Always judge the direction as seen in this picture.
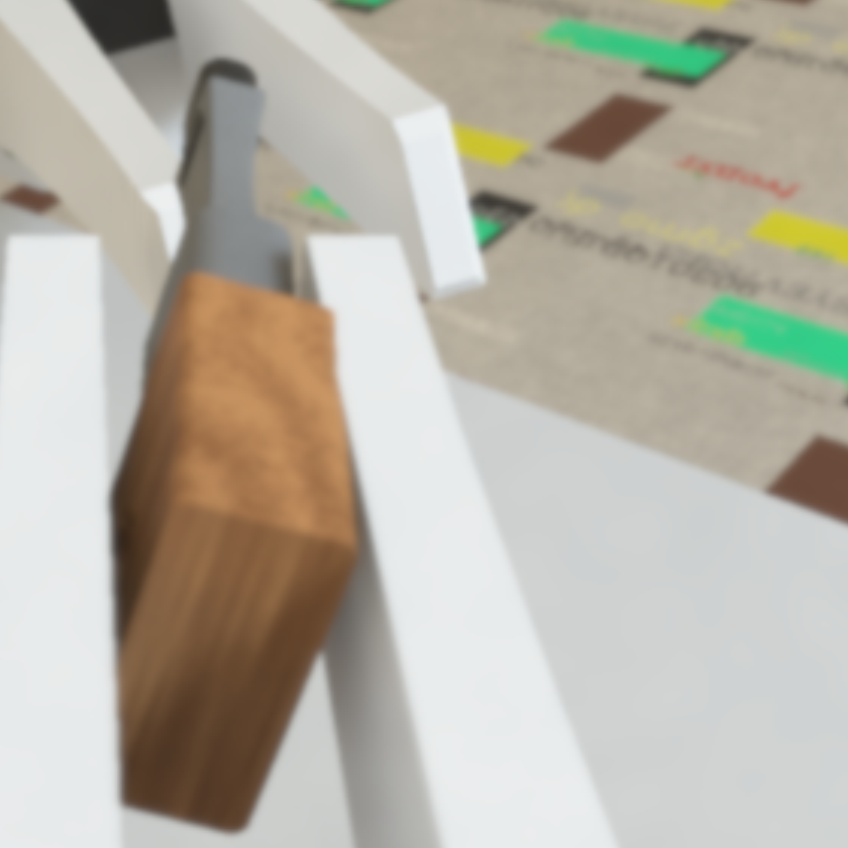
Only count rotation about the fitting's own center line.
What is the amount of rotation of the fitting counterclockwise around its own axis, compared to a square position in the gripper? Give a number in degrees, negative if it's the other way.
-14
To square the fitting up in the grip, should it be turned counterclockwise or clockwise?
Counterclockwise
